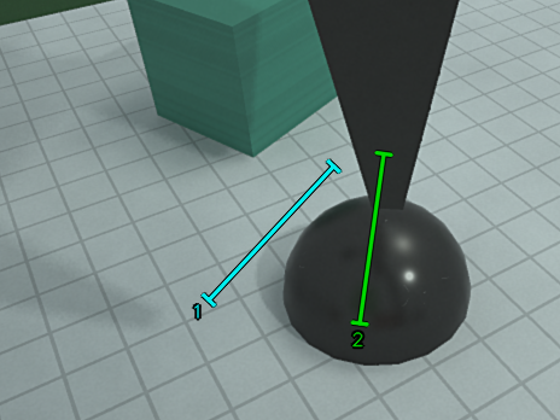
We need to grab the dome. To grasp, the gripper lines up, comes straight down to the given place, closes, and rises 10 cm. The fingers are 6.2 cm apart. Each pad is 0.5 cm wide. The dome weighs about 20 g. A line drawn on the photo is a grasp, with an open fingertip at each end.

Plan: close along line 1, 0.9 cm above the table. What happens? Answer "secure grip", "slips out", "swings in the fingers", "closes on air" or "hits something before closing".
closes on air
